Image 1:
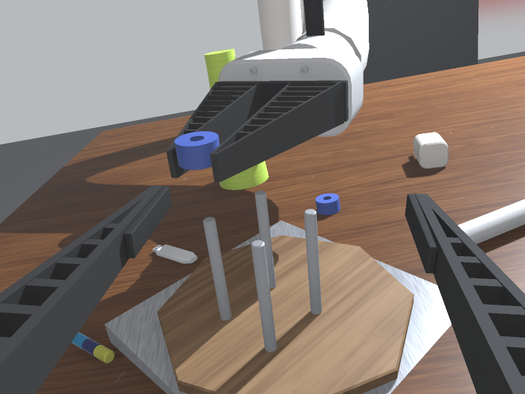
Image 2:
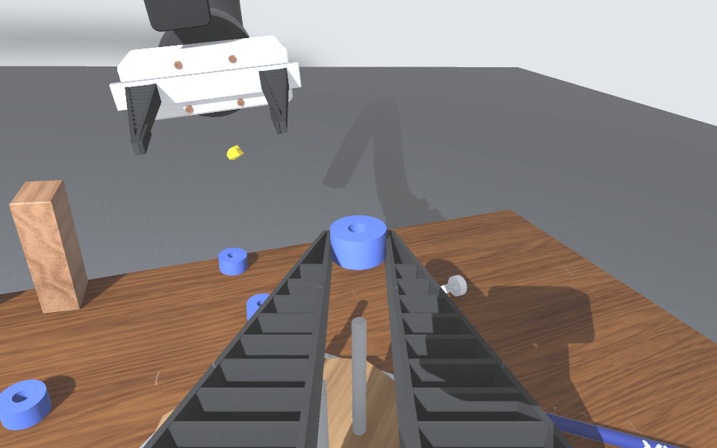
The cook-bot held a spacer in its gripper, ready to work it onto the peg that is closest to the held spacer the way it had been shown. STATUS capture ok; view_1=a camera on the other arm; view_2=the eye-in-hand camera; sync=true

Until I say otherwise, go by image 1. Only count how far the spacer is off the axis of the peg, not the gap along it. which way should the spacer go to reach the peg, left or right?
left
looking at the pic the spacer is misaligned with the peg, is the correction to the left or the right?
to the left
